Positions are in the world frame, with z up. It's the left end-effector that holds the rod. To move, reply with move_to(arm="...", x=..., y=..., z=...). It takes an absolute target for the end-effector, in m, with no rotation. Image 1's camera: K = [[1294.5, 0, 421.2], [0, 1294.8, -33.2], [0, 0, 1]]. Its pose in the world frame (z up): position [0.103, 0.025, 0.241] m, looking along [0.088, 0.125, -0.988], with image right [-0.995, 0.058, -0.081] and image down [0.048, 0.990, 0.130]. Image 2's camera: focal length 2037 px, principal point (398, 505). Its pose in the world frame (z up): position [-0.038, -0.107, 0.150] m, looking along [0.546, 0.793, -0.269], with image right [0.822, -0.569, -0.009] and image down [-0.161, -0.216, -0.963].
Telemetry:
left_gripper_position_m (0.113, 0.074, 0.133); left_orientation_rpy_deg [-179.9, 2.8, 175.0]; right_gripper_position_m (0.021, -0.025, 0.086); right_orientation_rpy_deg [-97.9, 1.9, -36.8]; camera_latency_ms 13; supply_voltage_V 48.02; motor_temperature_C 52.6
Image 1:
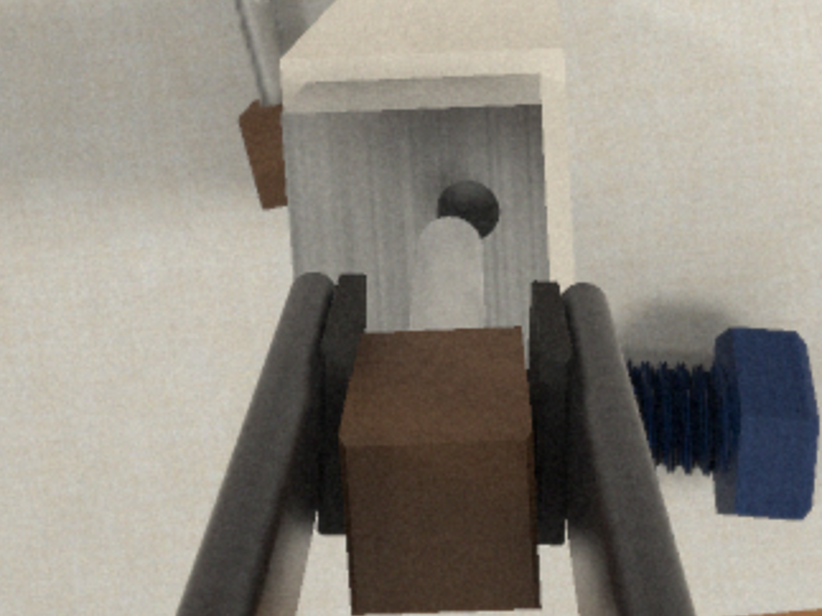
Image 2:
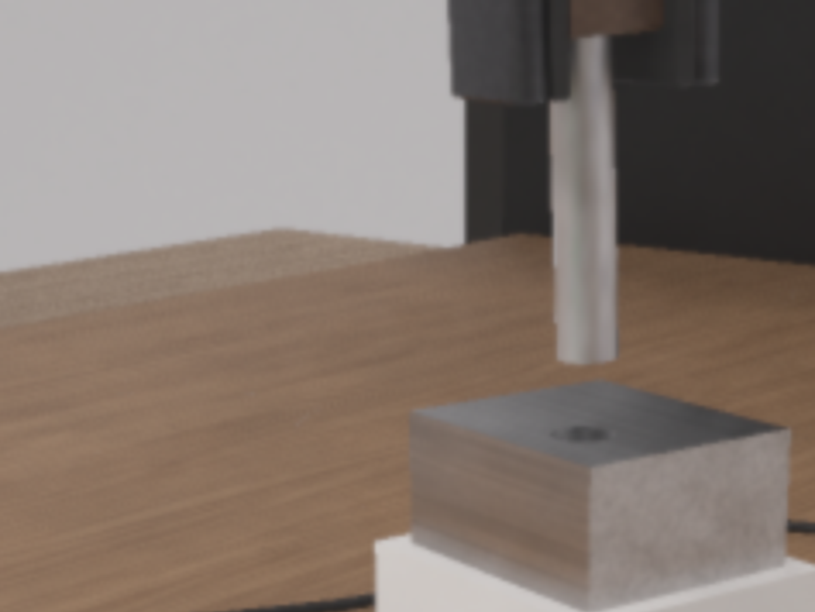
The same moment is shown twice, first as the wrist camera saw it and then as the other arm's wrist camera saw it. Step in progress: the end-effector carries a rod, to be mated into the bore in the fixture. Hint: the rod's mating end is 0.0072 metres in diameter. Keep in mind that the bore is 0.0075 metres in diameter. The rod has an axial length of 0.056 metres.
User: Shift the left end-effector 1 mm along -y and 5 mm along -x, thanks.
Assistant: move_to(arm="left", x=0.108, y=0.073, z=0.133)

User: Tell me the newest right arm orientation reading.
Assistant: [-97.9, 1.9, -36.8]
